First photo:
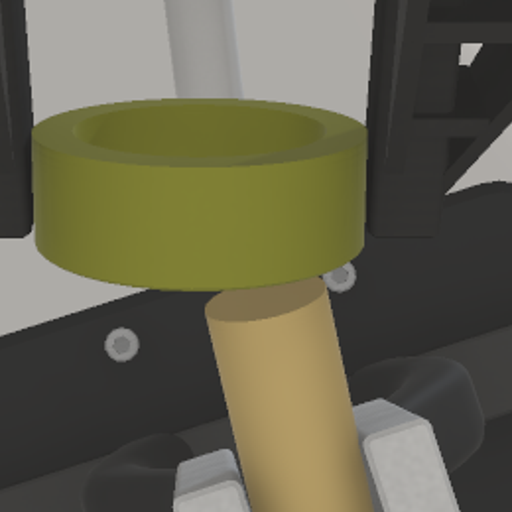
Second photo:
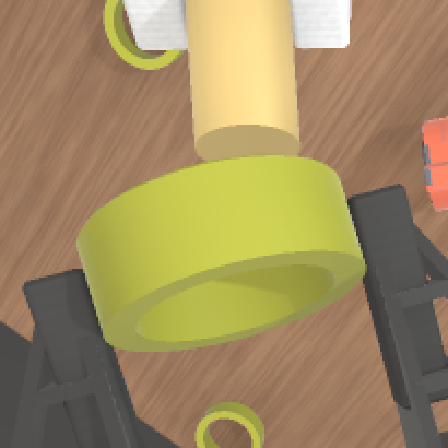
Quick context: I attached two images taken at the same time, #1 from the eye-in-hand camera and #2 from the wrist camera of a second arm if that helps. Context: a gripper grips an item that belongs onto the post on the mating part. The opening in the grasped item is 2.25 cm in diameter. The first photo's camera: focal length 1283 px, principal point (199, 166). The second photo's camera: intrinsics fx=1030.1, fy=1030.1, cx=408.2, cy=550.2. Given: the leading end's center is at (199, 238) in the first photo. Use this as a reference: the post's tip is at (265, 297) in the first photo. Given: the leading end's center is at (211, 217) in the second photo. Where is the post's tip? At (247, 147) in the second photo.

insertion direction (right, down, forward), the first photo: [0.22, 0.95, 0.22]
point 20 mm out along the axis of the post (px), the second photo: (260, 328)
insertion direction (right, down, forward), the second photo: [-0.07, -1.00, 0.03]
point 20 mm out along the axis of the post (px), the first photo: (218, 88)
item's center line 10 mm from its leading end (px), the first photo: (199, 130)
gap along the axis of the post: 7 mm
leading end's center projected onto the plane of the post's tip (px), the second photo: (206, 153)
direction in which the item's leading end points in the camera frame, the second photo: [-0.29, -0.96, 0.00]
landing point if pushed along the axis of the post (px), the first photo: (216, 311)
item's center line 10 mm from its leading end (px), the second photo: (237, 303)
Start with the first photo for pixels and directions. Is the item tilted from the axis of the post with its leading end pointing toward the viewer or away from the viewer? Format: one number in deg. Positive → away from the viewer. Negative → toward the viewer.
1
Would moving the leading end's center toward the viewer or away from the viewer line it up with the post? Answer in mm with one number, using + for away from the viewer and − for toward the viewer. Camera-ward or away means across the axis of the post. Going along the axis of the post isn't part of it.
1
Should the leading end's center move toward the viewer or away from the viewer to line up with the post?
away
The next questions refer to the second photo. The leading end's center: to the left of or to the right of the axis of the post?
left
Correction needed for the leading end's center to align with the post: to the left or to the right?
right
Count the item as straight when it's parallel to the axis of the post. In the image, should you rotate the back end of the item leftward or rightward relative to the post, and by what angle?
Leftward, 13°
